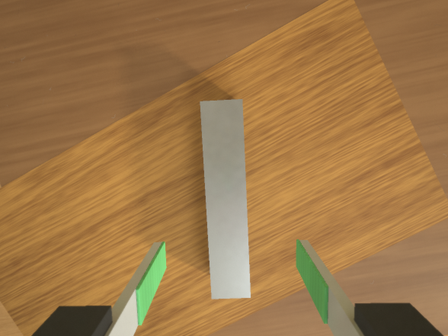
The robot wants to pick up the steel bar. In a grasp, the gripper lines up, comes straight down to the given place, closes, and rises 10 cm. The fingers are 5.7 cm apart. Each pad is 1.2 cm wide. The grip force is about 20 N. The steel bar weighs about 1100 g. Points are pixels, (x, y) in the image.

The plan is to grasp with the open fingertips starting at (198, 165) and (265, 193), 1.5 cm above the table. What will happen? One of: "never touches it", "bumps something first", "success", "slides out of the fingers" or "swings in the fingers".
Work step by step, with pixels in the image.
Way in: clear.
The fingers overlap it by 1.7 cm from their tips.
Width at the pads: 3.7 cm
Once gripped, the pads press on it about 25° from head-on.
Weight: about 1100 g
Center of mass: (226, 198), 1.7 cm horizontally from the middle of where it's gripped
That's more twist than the pads can resist.
Answer: swings in the fingers
